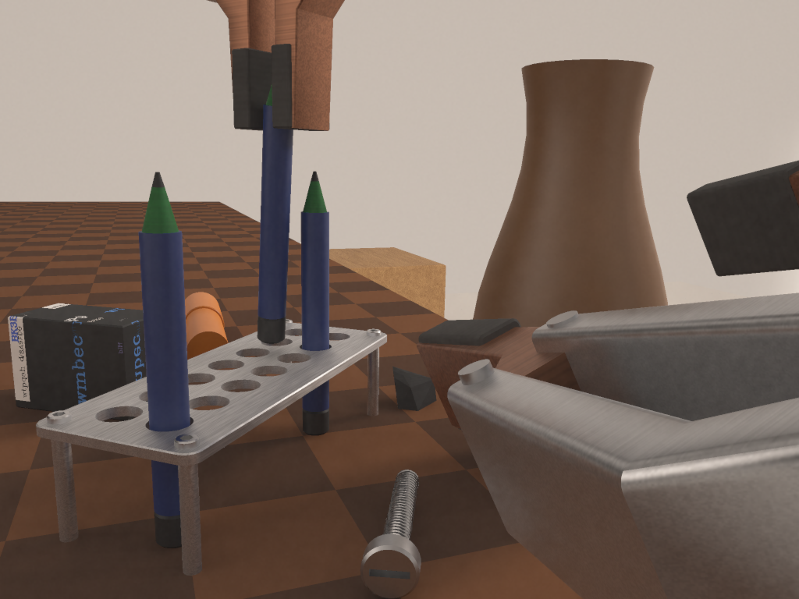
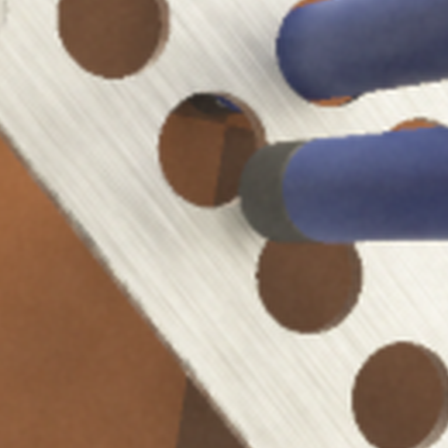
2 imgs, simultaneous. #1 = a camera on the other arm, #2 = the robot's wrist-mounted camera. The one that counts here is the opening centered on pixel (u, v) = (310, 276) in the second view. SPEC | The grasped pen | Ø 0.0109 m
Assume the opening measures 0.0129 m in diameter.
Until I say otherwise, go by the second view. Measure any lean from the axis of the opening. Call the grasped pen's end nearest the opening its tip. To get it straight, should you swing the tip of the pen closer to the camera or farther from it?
farther
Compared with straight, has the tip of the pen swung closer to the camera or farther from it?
closer
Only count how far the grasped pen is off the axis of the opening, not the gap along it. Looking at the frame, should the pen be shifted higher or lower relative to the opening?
Lower
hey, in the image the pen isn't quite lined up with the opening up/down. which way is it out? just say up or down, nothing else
up
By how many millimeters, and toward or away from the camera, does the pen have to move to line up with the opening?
5 mm away from the camera.
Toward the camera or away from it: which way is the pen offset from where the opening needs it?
Toward
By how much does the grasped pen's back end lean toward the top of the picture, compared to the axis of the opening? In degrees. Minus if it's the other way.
0
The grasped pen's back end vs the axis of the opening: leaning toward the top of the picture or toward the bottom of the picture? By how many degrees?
0°
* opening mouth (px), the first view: (253, 352)
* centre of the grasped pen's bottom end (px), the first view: (271, 339)
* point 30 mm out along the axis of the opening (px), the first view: (251, 276)
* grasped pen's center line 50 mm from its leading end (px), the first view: (275, 216)
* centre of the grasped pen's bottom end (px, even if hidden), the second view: (278, 192)
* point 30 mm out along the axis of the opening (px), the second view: (431, 281)
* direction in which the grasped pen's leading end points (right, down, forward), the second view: [-0.47, 0.04, 0.88]
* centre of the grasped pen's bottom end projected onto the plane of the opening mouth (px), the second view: (268, 193)
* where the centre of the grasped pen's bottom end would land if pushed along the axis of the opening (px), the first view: (271, 346)
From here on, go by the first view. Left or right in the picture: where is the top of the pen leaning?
Right
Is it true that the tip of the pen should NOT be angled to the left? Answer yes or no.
yes
